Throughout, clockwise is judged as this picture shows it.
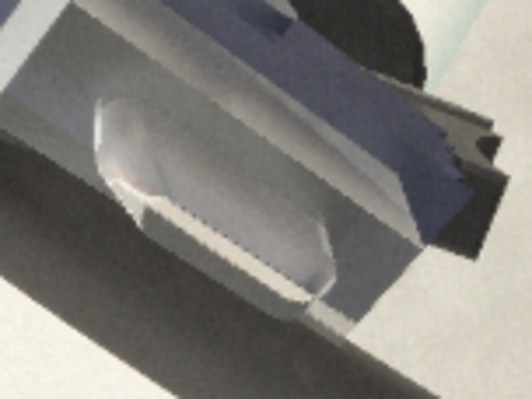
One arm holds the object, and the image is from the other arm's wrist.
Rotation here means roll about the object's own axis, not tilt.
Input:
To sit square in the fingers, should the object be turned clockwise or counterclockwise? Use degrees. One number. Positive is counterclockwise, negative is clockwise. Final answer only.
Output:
15
